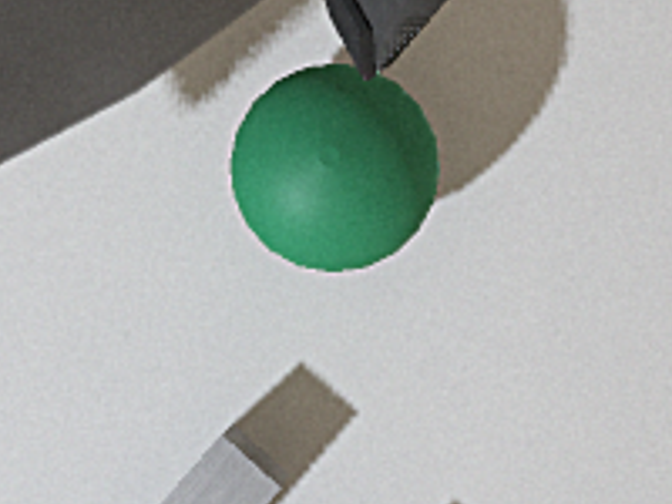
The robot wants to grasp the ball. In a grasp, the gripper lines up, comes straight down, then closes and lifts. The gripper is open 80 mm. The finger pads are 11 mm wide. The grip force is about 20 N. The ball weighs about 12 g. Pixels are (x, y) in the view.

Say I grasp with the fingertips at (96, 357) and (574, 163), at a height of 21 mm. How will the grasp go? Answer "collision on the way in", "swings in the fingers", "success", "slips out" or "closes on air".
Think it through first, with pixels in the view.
Way in: clear.
The fingers overlap it by 10 mm from their tips.
They meet a corner or a slope.
That's too steep for friction to hold.
Answer: slips out
